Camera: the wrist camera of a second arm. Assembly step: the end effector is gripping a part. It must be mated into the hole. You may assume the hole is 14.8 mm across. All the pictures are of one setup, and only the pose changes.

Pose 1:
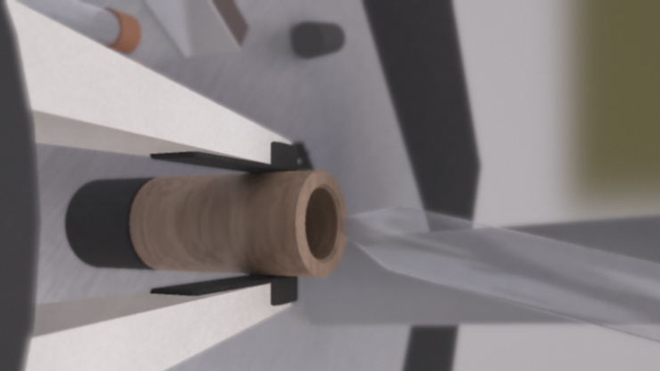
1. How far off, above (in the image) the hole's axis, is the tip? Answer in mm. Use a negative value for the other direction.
-0.2
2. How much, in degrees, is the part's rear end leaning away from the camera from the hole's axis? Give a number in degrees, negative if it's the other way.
2
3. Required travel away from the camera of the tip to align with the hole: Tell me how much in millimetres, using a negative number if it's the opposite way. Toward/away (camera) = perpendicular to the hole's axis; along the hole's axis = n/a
-3.5
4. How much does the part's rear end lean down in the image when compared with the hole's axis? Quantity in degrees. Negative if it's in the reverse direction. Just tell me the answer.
13
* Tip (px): (343, 224)
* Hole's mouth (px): (324, 223)

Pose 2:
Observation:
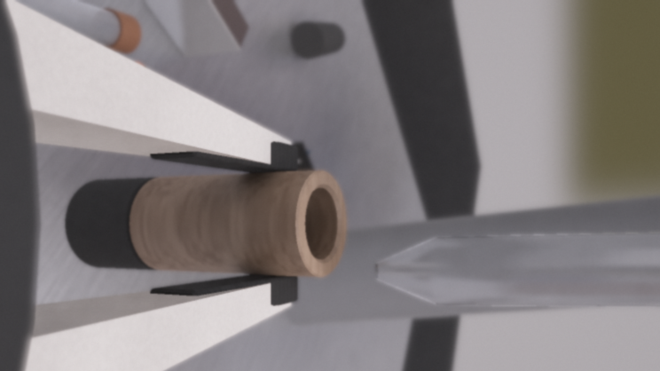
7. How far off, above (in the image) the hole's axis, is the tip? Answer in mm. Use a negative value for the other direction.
-9.3
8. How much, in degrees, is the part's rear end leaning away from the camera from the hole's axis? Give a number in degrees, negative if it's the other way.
10
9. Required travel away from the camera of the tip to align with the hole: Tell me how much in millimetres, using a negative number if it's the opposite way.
0.3
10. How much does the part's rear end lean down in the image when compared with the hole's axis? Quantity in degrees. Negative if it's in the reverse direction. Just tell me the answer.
-2
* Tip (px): (376, 271)
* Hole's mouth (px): (324, 223)

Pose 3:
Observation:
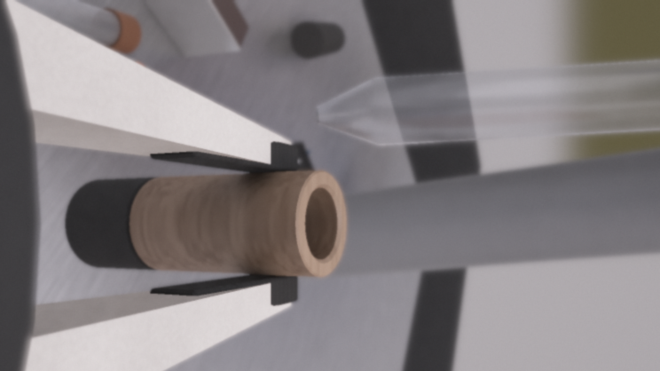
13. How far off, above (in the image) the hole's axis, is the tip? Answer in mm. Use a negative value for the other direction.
21.6
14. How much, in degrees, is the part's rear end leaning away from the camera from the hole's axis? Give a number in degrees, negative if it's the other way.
20
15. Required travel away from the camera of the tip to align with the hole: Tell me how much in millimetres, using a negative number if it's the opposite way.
2.1
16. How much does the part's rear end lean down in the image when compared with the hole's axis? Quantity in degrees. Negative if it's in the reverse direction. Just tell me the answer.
-1
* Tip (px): (317, 115)
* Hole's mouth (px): (324, 223)

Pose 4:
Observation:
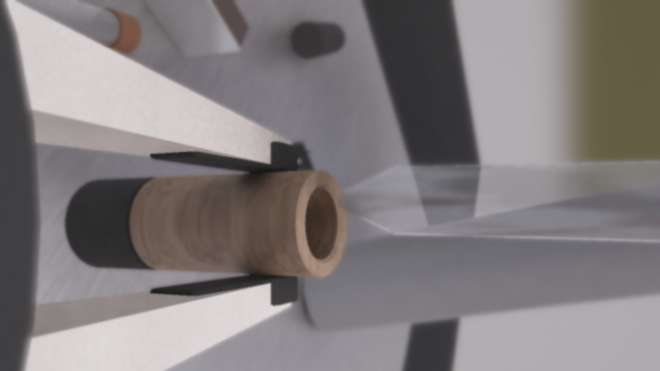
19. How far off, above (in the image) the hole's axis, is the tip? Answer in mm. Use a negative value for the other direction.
4.7
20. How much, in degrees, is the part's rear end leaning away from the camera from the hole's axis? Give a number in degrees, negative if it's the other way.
0
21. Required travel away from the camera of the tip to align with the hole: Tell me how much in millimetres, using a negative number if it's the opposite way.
0.3
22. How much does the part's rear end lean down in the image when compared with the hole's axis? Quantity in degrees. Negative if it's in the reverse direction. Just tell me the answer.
1
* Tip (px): (341, 200)
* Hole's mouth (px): (324, 223)

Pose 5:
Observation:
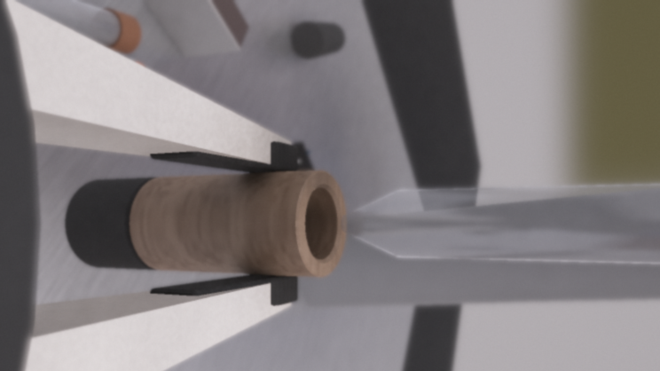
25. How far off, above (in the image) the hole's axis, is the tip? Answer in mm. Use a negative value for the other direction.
0.0
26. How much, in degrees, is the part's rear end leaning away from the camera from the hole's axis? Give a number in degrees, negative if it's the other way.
0
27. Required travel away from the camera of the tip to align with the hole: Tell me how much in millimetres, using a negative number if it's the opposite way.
0.0
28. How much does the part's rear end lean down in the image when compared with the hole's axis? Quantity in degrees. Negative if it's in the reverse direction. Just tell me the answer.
0
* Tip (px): (344, 223)
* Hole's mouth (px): (324, 223)
